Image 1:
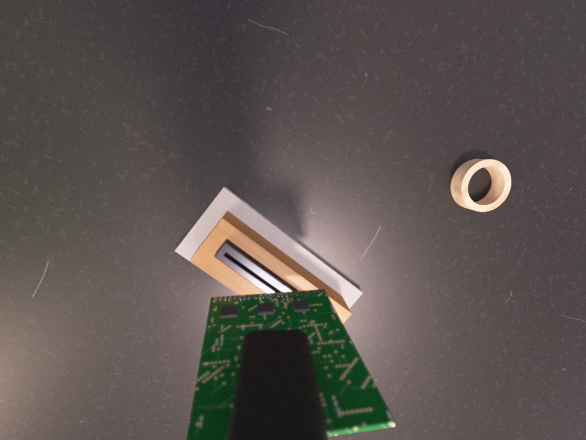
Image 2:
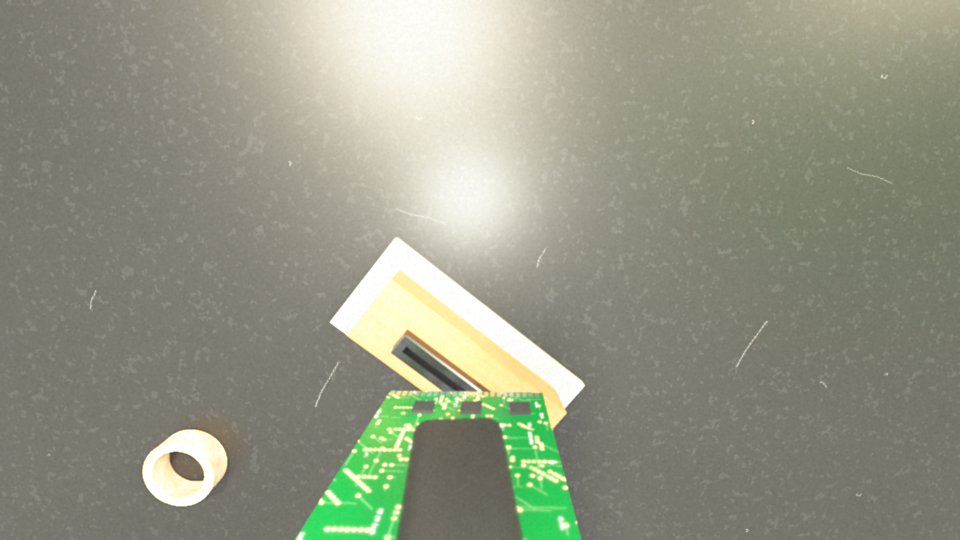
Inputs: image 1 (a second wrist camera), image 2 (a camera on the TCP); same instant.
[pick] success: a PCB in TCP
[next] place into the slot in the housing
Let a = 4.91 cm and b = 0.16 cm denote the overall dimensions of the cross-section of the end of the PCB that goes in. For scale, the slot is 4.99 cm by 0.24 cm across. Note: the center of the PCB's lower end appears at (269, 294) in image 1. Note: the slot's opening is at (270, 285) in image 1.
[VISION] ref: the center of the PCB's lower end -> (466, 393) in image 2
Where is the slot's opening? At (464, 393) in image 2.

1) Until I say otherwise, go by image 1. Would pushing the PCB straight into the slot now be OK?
Not yet. Swing the PCB's rear end 4° left and 3° towards the camera, pivoting on its leading end. Roll it 39° clockwise, as seen from its rear end. Move the PCB 1 mm right and 2 mm towards the camera. Then guide it straight in.
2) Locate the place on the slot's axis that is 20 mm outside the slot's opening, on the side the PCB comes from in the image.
(271, 307)
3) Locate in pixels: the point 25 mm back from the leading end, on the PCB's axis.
(275, 328)
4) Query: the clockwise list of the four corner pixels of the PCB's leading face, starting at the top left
(212, 296), (322, 288), (322, 292), (212, 300)
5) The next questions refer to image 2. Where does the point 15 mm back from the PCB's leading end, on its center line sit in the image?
(462, 414)
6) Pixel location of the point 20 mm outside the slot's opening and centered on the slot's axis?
(463, 424)
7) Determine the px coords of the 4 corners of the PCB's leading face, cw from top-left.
(392, 390), (541, 392), (541, 396), (392, 395)
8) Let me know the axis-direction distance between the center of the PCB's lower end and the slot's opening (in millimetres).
4 mm
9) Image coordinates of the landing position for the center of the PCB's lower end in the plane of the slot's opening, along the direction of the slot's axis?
(466, 387)
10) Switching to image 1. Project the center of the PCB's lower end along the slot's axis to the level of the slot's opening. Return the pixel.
(268, 290)
